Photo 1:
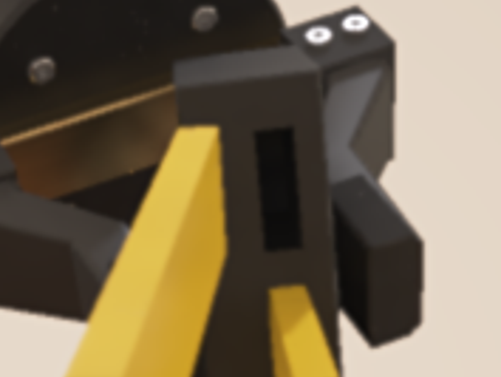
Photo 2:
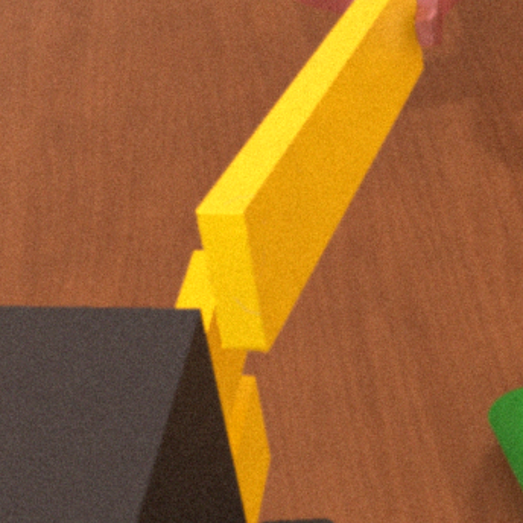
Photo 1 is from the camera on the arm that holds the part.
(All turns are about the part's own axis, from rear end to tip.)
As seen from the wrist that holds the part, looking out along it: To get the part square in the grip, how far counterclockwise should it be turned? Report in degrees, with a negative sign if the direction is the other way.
-5

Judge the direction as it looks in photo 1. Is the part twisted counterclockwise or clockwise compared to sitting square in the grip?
counterclockwise
